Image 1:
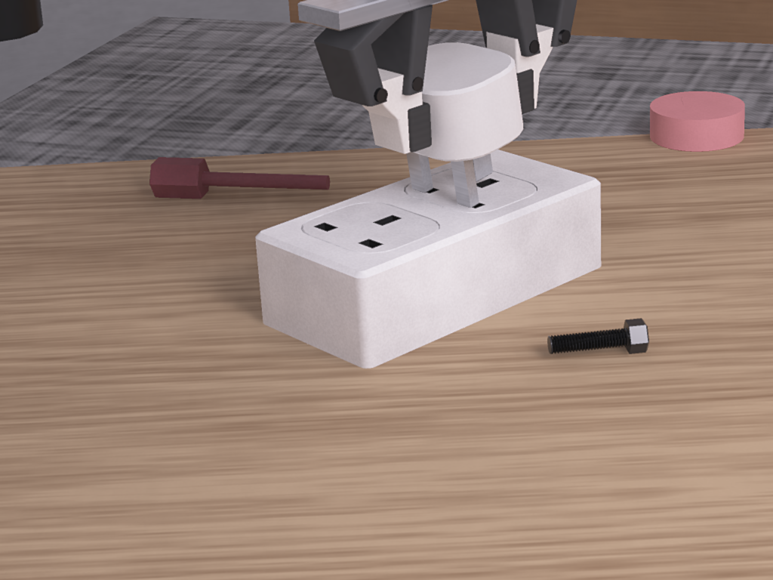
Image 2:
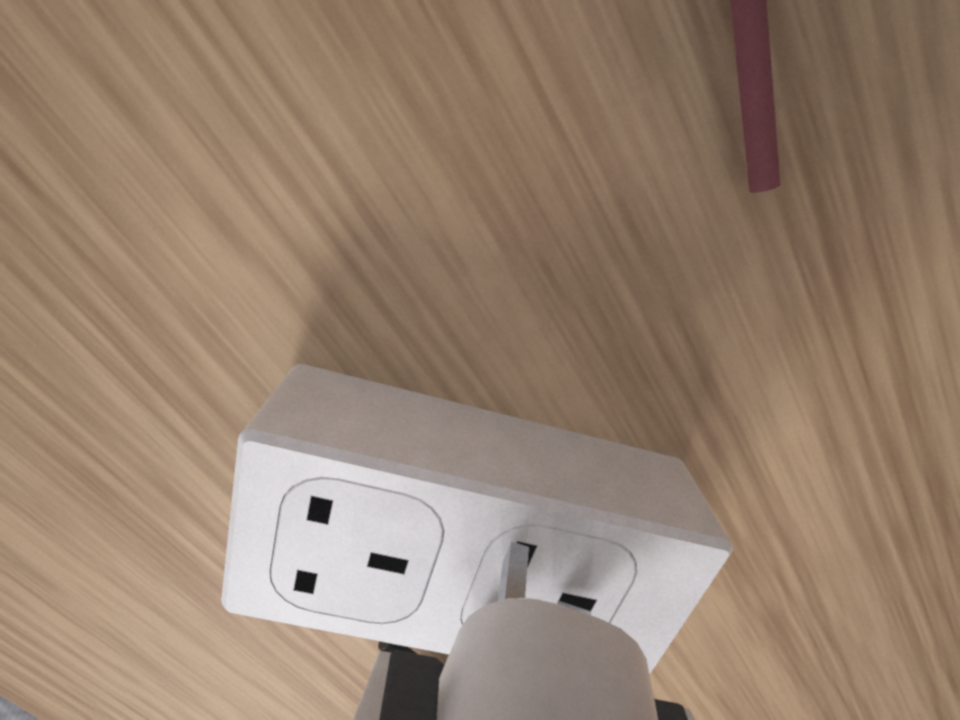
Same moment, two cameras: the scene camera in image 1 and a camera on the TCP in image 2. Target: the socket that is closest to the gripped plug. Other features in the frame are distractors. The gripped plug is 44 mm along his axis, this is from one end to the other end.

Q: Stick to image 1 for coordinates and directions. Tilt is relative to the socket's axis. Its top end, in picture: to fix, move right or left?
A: right

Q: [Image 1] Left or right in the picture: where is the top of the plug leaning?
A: Left

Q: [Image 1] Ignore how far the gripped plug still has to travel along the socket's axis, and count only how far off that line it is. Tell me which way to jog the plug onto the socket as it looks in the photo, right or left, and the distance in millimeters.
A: Right, 2 millimeters

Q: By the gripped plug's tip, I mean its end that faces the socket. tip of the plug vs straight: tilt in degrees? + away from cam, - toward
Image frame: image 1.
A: +5.6°

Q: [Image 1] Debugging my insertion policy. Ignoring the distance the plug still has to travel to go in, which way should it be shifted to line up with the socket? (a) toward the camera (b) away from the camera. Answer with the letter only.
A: b
